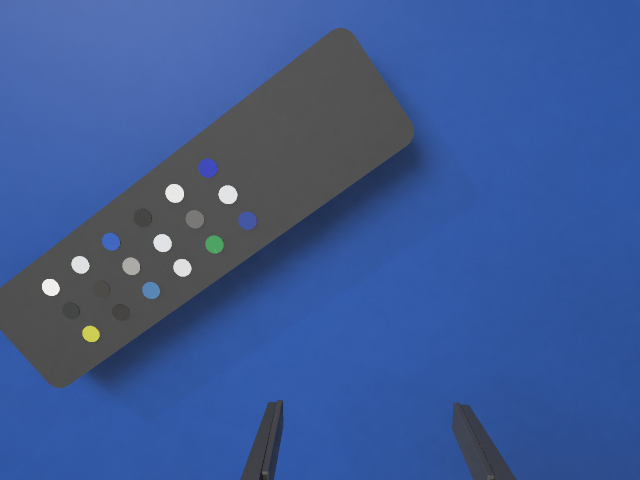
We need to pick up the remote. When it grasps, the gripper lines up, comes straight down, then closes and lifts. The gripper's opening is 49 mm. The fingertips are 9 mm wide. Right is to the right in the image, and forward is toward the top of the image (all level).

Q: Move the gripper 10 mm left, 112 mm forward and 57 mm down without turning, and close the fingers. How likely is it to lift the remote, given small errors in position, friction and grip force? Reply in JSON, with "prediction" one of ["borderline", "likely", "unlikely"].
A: {"prediction": "unlikely"}

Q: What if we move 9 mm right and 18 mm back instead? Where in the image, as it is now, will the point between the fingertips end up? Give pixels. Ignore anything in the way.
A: (397, 469)

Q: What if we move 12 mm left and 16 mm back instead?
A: (325, 459)
